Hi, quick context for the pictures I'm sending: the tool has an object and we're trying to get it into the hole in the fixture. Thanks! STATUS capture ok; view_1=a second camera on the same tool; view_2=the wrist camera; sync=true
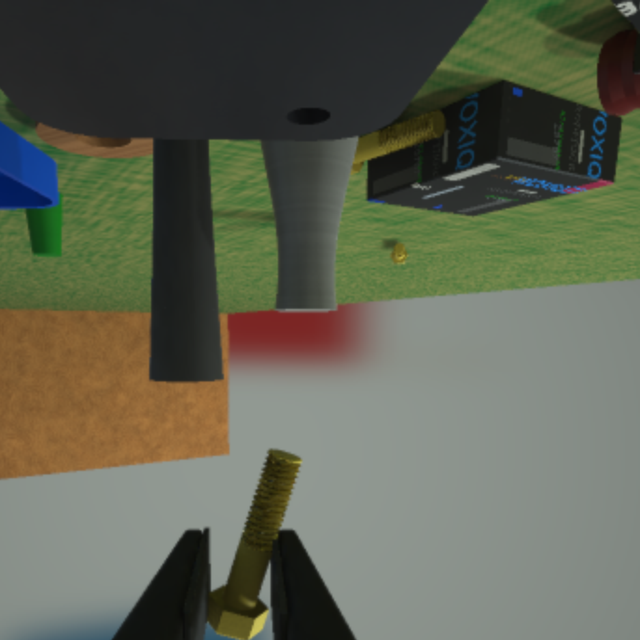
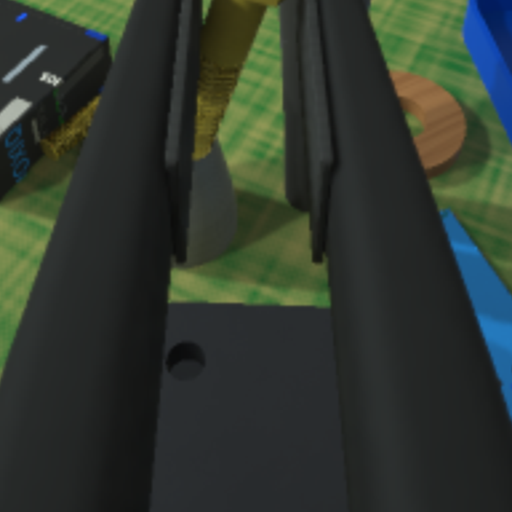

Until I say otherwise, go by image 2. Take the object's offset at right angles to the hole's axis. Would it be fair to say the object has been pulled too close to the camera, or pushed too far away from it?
pushed
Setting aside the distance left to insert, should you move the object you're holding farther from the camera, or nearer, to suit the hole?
Nearer
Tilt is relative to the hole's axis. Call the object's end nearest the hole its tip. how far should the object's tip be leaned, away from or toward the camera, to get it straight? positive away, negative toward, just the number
-3°
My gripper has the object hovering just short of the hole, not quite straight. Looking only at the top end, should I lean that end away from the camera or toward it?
Away from the camera.
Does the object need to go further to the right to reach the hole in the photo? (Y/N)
N
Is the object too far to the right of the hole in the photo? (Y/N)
Y
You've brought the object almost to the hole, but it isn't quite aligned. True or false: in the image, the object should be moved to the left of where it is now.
True
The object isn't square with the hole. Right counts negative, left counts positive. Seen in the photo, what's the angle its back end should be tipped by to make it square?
16°
